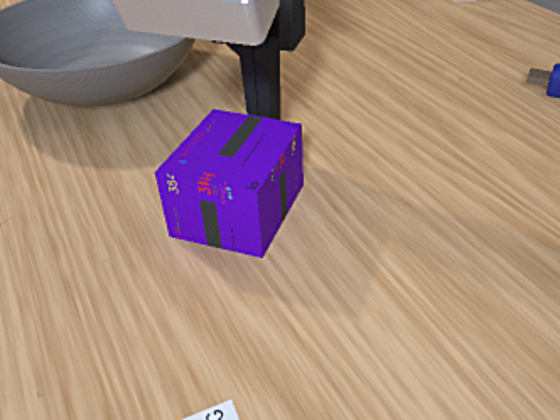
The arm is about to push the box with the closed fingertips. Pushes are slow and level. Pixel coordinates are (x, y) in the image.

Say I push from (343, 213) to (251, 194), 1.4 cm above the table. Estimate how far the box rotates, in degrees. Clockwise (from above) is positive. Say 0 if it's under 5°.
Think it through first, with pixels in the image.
In the image, it goes mostly left.
The center of mass is at (236, 179). Projected to the push's height, it's at (237, 190).
The push's line passes through the center of mass.
Pushing left, through the center of mass, slides it with almost no turn.
Answer: 0
